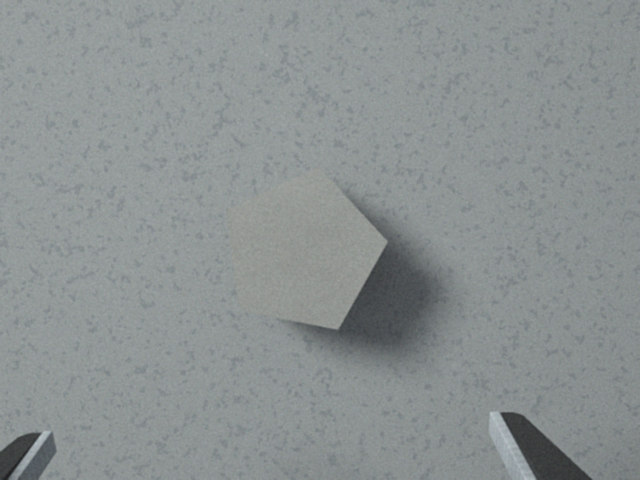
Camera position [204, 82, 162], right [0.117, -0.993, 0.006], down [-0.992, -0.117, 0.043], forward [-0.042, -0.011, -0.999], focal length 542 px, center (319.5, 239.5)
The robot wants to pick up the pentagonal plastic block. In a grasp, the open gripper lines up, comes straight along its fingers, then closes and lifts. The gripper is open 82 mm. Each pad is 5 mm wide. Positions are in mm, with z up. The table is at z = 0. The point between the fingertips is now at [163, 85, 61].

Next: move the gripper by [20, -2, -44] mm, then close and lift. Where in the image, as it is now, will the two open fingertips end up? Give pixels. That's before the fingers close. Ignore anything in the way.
[148, 301] and [453, 288]

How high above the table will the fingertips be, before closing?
17 mm

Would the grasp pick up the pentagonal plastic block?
Yes.
